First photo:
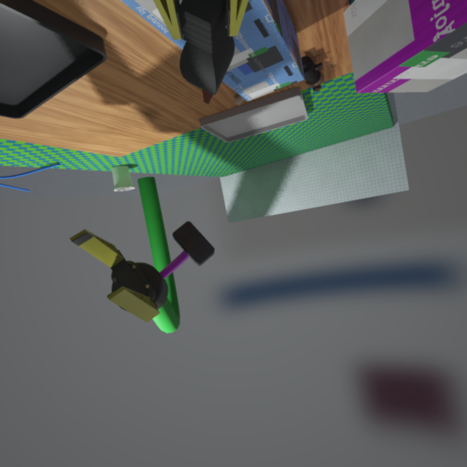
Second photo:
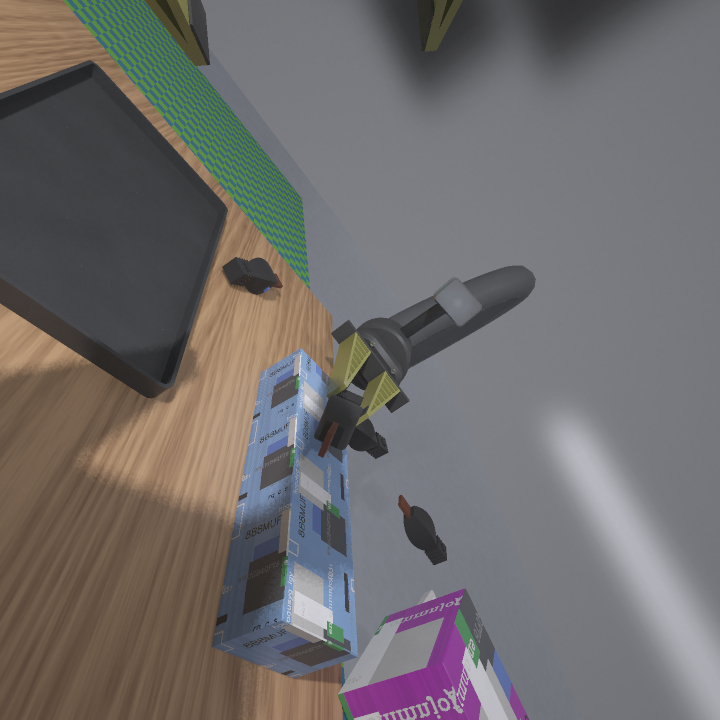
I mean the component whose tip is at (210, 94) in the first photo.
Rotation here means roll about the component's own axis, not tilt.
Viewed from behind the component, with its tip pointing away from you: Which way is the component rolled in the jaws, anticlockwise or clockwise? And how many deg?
clockwise, 30°
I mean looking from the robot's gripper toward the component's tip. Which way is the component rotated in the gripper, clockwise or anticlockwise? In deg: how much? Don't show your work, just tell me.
clockwise, 30°
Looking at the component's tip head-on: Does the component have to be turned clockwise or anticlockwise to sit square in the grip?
clockwise
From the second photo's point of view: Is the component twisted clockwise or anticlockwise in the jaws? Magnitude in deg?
anticlockwise, 30°
